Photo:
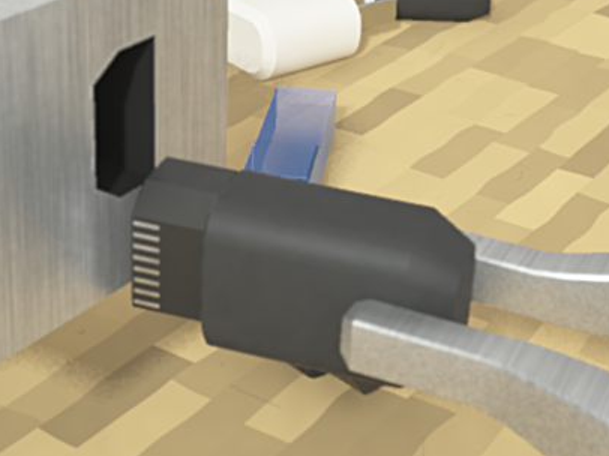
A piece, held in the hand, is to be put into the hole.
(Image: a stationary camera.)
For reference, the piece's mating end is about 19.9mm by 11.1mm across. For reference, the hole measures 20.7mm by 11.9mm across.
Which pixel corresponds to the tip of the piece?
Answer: (148, 240)
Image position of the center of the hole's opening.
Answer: (125, 122)
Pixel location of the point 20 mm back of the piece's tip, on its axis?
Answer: (290, 270)
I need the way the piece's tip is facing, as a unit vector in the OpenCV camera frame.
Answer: [-0.96, -0.17, 0.22]
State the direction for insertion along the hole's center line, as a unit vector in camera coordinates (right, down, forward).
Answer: [-0.85, -0.24, 0.47]
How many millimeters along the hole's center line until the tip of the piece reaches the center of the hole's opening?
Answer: 1.9 mm
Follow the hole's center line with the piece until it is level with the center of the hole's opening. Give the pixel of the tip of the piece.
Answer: (136, 236)
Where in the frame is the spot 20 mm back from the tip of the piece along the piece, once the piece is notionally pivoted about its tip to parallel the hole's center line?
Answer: (270, 286)
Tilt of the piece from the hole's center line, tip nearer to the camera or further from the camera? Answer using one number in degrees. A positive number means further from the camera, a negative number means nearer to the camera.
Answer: -14
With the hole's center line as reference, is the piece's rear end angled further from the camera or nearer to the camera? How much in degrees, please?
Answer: 14 deg further
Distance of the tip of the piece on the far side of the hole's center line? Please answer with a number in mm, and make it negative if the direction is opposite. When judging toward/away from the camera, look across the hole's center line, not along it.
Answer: 11.3
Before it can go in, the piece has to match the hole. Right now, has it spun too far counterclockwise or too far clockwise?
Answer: counterclockwise
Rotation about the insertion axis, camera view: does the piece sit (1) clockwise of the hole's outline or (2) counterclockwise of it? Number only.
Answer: 2
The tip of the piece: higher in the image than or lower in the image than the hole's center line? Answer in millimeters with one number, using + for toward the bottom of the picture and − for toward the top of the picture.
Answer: 13.3
